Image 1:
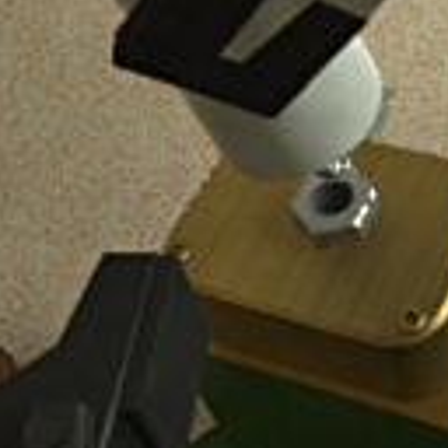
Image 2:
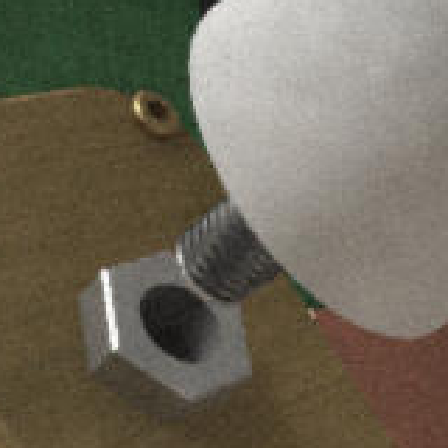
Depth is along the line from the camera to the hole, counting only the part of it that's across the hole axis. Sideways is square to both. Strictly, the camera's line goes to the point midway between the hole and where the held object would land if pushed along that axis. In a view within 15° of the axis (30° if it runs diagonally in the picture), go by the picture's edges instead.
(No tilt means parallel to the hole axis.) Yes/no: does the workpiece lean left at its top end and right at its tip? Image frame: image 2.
no
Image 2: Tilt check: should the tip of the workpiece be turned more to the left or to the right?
right
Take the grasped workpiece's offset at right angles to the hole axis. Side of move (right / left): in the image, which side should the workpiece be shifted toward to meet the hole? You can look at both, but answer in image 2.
Right
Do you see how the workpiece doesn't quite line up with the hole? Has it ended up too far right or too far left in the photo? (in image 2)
It's ended up too far left.
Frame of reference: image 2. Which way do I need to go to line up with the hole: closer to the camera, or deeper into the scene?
Deeper into the scene.
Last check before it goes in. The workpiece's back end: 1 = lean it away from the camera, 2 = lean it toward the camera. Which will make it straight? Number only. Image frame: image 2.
2
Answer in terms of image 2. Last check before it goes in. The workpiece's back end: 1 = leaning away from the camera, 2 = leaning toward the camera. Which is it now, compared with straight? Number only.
1
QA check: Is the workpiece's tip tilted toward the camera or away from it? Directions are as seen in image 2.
The tip is tilted 5° toward the camera.
